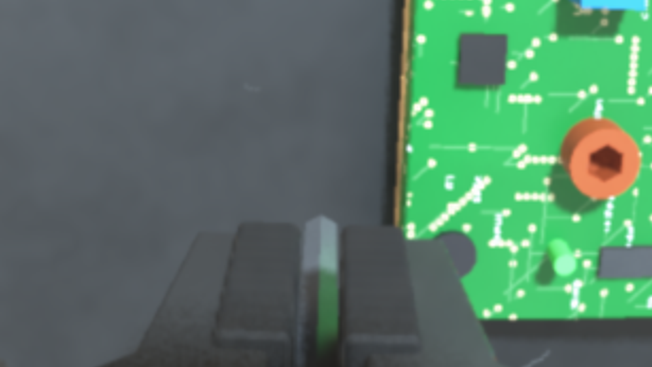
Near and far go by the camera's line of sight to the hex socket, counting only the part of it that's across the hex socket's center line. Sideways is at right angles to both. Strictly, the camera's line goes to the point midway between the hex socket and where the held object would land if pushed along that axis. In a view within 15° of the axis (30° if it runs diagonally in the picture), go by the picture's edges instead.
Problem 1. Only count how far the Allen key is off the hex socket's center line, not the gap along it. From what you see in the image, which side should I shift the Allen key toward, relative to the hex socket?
The right
